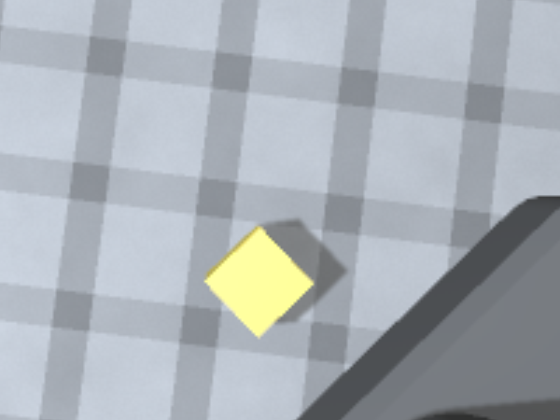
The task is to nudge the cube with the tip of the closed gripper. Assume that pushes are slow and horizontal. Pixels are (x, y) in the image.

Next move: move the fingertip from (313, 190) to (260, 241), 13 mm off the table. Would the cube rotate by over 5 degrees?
Yes
